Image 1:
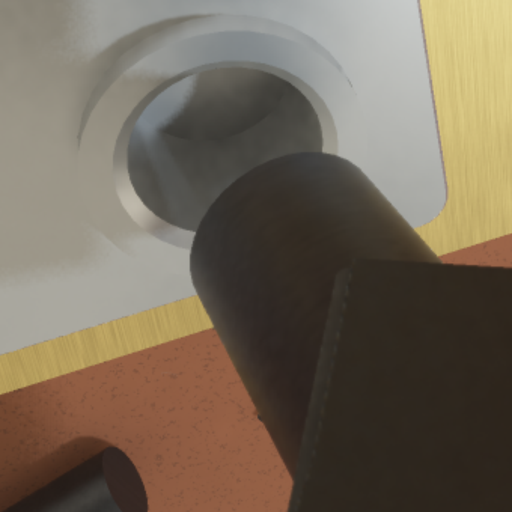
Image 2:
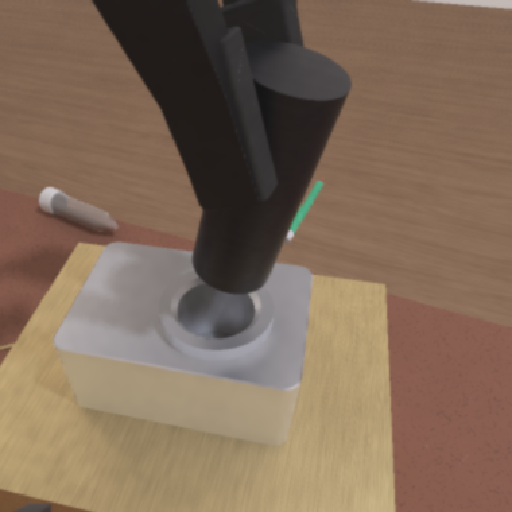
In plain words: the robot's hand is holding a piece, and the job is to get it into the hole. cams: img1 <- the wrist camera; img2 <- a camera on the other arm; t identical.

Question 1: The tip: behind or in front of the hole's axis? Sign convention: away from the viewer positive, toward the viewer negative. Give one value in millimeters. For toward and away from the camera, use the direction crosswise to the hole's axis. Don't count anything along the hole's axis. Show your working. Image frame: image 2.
Image 2: tip at (231, 263), hole at (216, 305)
Image 1: tip at (288, 240), hole at (229, 160)
Let g be the gap along the axis, d the offset away from image 2's camera, and s the offset to the right in image 2
s ≈ 4.9 mm
In image 2 it looks 13.8 mm out along the axis: 0.7 g + 0.72 d - 0.01 s = 13.8
In image 1 it looks 12.2 mm out along the axis: 0.52 g - 0.83 d - 0.18 s = 12.2
Solving: g = 21.9 mm, d = -2.0 mm
Answer: -2.0
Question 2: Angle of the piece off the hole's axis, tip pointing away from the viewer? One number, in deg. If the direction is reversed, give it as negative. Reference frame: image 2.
4
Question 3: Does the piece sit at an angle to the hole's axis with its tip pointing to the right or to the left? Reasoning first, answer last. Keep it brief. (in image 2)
Tip at (231, 263)
50 mm back along its center line: (277, 123)
If it were straight, that would be at (237, 112)
The difference has a component of 39.3 px to the right
At about 4.04 px/mm, that's 39.3 / 4.04 = 9.7 mm
Its tail end leans asin(9.7 / 50) = 11° that way, so its tip points to the left
Answer: Left
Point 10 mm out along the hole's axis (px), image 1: (237, 196)
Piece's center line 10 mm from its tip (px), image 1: (318, 283)
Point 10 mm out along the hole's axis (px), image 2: (216, 285)
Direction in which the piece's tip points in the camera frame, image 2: [-0.16, 0.59, 0.79]
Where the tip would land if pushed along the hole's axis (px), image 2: (229, 309)
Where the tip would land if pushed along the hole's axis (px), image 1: (265, 156)
